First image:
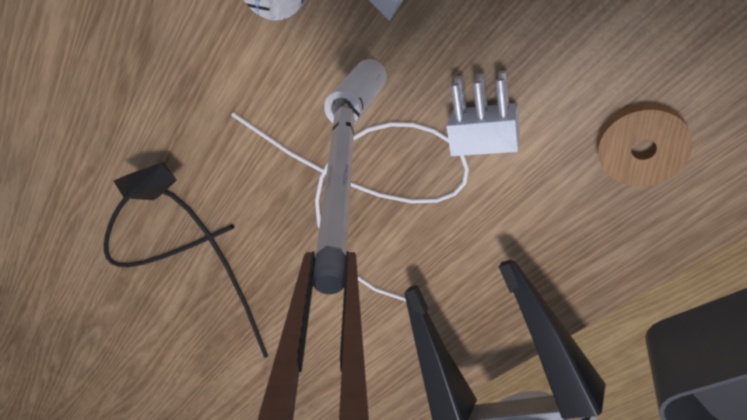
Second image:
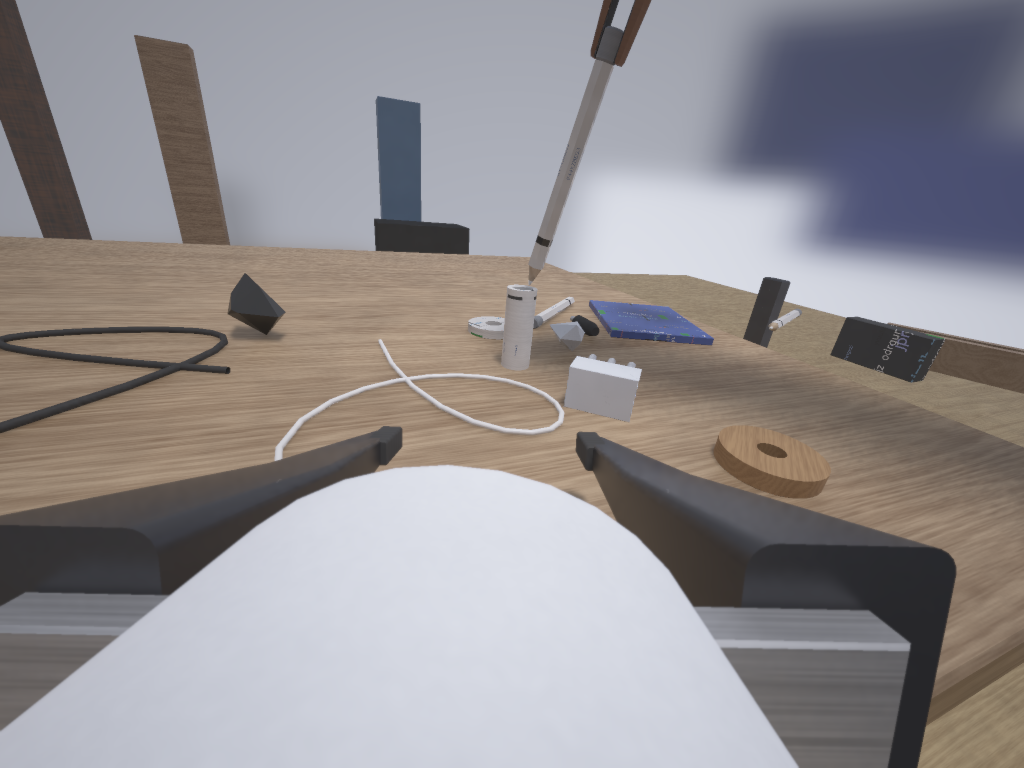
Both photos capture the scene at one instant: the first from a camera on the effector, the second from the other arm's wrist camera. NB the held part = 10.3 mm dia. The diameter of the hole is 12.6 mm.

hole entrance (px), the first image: [342, 109]
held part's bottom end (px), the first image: [345, 104]
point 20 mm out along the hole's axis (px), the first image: [329, 125]
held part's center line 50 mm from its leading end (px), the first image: [341, 153]
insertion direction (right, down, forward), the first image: [0.27, -0.53, 0.80]
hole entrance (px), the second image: [522, 287]
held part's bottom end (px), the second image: [529, 284]
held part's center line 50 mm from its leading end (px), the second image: [556, 205]
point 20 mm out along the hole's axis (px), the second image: [525, 255]
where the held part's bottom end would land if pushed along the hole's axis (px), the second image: [529, 287]
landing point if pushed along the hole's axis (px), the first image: [346, 103]
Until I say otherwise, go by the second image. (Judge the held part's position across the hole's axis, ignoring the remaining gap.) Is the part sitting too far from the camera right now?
Yes
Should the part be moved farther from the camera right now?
No
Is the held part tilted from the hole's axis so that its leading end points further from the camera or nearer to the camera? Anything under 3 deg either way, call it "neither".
further
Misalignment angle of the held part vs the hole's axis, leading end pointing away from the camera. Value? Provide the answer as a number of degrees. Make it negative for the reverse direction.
10
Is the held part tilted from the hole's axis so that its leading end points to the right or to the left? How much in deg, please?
left, 13 deg
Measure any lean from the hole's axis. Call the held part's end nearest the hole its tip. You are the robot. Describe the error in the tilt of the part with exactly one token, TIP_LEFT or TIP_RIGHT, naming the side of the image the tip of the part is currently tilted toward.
TIP_LEFT
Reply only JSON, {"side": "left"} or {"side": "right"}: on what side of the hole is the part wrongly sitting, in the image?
{"side": "right"}
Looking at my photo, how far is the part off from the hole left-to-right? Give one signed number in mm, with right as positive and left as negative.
+4.3 mm
